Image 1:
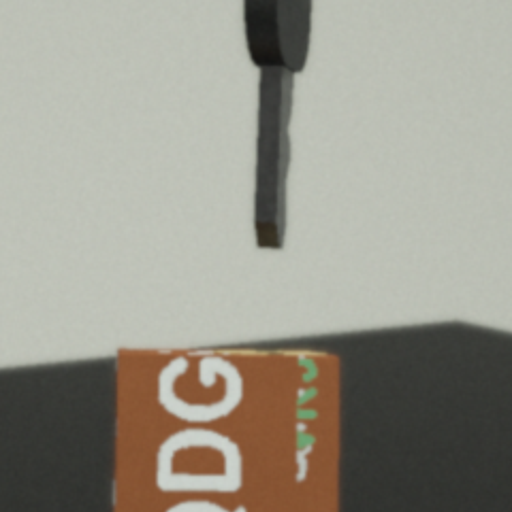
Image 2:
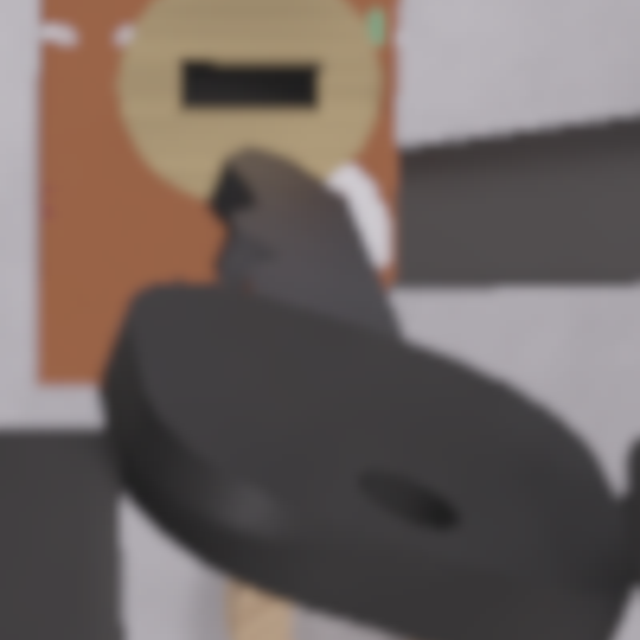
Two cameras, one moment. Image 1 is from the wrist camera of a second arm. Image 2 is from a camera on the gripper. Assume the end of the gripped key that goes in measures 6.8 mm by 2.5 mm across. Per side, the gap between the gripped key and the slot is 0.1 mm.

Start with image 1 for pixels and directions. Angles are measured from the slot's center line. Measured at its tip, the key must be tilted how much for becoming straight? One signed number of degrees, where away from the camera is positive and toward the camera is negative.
-5°

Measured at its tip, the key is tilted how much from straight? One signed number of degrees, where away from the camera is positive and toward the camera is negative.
+5°

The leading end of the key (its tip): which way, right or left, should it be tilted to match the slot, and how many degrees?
Right, 2°

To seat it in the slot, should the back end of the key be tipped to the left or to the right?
left

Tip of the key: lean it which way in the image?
Right
